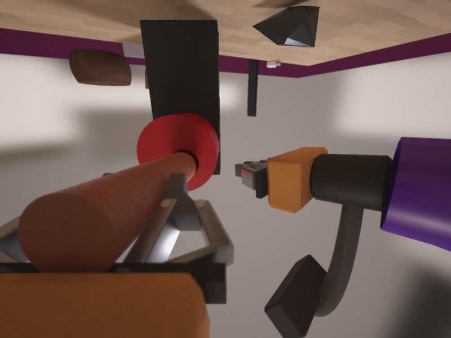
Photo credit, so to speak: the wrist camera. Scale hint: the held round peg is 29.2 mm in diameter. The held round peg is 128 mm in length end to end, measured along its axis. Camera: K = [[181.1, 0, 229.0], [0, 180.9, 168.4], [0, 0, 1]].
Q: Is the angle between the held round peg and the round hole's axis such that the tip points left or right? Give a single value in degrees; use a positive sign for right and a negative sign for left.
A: 0
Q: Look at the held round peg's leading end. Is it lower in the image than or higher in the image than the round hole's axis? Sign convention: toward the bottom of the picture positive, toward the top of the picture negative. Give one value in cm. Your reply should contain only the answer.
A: 0.04
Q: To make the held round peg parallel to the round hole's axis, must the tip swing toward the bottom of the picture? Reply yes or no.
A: No
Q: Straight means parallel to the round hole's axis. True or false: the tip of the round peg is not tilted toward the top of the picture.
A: True
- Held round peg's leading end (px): [181, 167]
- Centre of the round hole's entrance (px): [184, 163]
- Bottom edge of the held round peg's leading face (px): [182, 181]
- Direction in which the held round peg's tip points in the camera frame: [0.00, -0.18, 0.98]
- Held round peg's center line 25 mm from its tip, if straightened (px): [174, 176]
